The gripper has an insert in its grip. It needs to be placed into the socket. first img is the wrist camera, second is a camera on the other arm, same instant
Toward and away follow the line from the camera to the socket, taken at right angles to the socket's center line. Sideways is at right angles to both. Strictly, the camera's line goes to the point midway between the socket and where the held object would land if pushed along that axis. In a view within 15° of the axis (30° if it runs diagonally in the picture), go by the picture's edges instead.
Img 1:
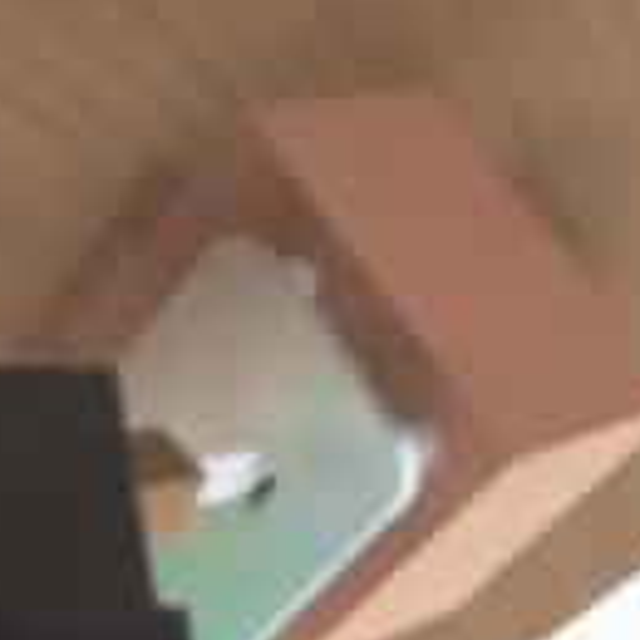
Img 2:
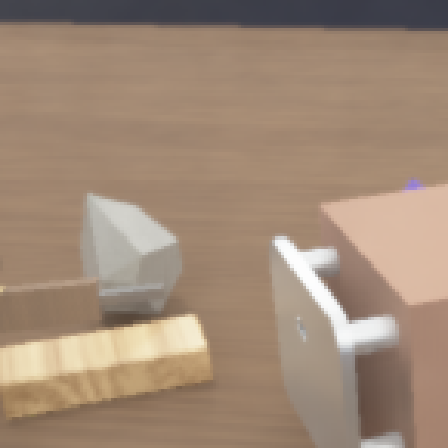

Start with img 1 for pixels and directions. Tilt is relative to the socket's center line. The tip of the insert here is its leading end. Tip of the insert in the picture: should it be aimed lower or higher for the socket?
higher
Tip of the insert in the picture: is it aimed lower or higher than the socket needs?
lower
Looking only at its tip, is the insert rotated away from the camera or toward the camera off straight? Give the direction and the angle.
Away from the camera, 8.9°
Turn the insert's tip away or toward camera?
toward
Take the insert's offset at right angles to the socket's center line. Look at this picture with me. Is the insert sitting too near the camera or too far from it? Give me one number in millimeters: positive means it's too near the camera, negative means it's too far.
+17.1 mm
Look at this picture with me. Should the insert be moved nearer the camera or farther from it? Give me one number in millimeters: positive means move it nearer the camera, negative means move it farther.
-17.1 mm
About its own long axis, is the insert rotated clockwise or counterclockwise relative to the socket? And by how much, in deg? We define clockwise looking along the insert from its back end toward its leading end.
Unclear from this view: somewhere between 7.0° counterclockwise and 38.0° counterclockwise. I'd look again from closer, or from another side.
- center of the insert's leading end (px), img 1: x=238, y=467
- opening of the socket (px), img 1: x=258, y=489
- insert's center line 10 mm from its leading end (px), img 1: x=172, y=479
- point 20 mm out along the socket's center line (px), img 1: x=124, y=532
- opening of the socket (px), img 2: x=301, y=329
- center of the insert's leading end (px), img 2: x=163, y=291
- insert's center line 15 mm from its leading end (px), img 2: x=72, y=301
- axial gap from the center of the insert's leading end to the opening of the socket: 19.2 mm
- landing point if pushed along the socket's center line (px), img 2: x=273, y=271
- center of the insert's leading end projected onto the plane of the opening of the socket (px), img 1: x=368, y=427
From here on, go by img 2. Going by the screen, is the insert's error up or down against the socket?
The error is up on the screen.
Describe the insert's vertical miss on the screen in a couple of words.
Too far up
